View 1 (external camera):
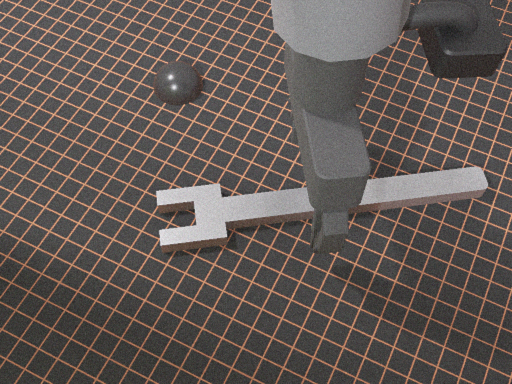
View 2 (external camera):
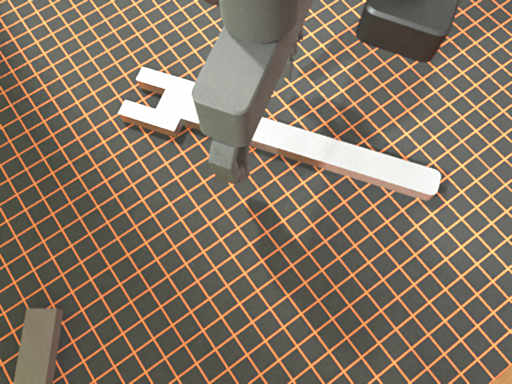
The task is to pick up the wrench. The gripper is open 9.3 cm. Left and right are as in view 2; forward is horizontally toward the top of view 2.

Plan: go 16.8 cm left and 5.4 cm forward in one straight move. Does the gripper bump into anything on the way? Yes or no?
No
